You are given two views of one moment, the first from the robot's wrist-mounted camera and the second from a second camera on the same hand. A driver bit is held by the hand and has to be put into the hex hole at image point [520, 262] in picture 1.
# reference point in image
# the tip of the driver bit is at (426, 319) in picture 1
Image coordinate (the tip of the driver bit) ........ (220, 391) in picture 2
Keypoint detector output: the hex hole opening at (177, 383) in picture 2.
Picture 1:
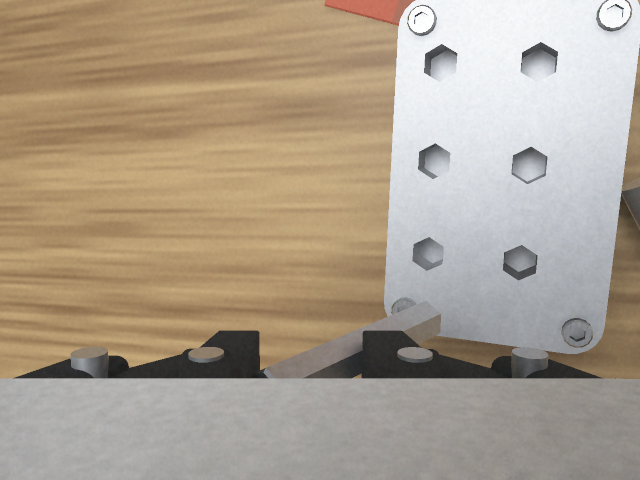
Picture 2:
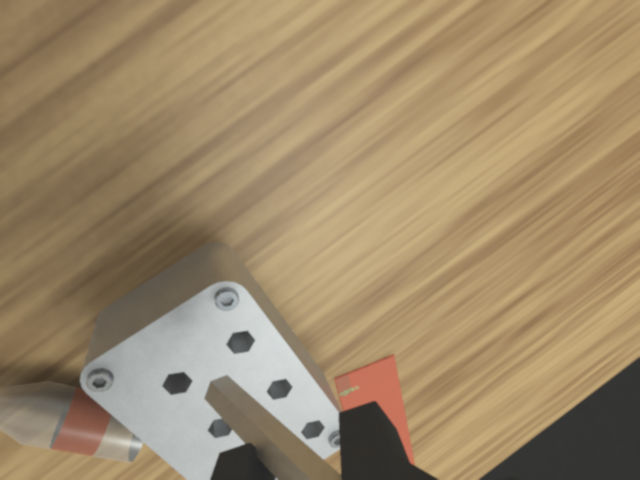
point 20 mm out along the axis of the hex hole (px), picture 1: (519, 282)
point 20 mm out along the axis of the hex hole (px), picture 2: (178, 437)
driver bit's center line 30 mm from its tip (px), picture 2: (288, 458)
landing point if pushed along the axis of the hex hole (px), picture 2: (211, 330)
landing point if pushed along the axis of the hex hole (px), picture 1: (443, 289)
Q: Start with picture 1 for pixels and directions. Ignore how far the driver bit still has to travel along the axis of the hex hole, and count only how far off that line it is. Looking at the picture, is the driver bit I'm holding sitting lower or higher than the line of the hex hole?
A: lower
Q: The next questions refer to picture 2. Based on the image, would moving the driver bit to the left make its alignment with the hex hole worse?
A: No
